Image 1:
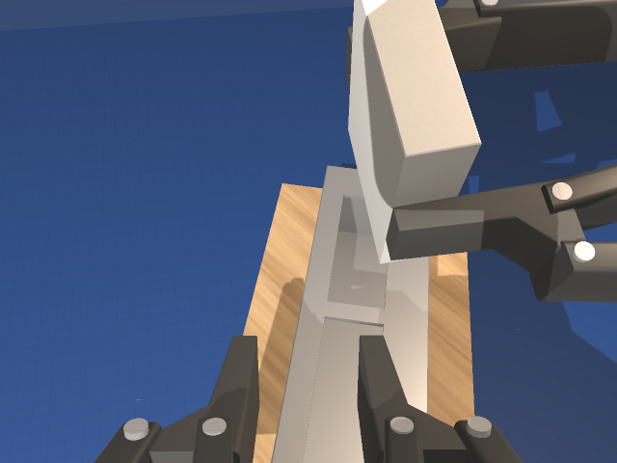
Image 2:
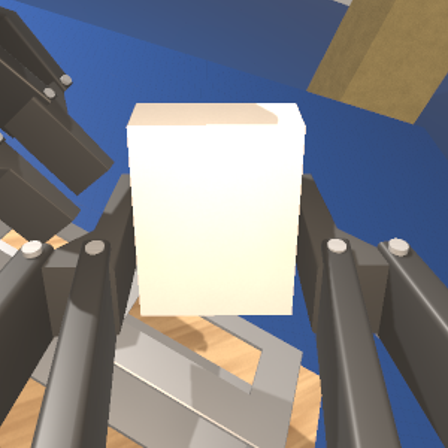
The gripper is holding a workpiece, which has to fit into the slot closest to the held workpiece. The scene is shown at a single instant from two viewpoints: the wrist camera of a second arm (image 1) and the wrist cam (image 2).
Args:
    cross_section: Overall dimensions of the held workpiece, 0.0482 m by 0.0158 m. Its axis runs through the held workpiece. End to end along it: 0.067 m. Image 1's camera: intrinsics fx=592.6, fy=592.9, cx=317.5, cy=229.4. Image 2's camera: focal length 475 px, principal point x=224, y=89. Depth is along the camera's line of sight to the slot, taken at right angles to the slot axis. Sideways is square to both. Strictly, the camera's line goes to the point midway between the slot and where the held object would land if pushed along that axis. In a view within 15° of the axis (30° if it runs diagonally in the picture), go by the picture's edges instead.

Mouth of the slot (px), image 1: x=362, y=246
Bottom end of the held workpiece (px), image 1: x=387, y=189
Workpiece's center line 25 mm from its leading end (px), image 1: x=395, y=150
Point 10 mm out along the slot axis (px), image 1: x=365, y=227
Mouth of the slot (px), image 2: x=194, y=335
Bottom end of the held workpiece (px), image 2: x=216, y=297
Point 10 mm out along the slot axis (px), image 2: x=203, y=319
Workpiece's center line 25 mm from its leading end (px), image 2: x=216, y=235
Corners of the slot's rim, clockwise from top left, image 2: x=146, y=283, x=262, y=349, x=250, y=395, x=122, y=321
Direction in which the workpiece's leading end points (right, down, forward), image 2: [-0.01, 0.93, 0.36]
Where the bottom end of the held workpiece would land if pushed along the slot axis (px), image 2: x=189, y=347
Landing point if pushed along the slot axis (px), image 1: x=376, y=248

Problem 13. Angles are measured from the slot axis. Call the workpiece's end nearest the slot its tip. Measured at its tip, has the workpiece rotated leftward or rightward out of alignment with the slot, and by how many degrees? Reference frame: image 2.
Rightward, 21°

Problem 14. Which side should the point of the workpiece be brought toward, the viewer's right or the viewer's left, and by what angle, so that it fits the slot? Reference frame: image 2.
The viewer's left, 21°

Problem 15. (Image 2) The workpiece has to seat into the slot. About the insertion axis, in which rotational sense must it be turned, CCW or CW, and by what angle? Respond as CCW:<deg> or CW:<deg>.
CW:18

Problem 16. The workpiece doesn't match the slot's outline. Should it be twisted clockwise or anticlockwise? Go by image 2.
clockwise

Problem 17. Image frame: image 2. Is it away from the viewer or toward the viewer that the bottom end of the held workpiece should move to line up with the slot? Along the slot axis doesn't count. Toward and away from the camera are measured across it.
Away

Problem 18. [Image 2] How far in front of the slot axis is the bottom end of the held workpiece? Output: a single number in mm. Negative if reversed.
+5.1
